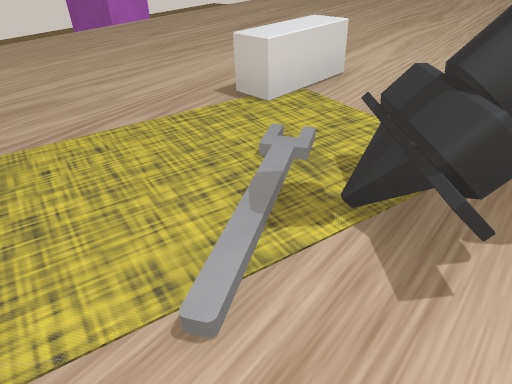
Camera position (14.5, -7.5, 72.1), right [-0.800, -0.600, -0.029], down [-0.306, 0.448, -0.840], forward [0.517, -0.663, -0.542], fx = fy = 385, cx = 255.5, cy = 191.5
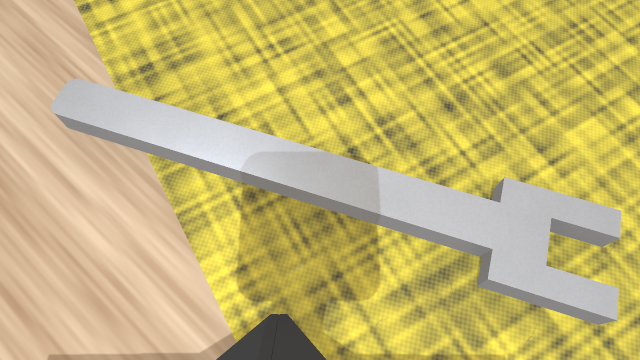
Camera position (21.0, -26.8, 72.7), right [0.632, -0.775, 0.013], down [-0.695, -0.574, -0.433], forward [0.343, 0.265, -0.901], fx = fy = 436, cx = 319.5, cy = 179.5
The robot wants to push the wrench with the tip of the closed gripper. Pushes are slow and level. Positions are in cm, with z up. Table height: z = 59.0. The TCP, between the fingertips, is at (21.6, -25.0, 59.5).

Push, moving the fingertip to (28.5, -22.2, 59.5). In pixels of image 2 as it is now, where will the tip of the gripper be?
(347, 121)

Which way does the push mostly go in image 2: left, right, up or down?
up

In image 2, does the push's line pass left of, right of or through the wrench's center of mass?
Left of it

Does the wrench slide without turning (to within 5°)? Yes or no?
No

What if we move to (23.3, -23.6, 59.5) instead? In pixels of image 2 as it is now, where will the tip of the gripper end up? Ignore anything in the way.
(282, 252)
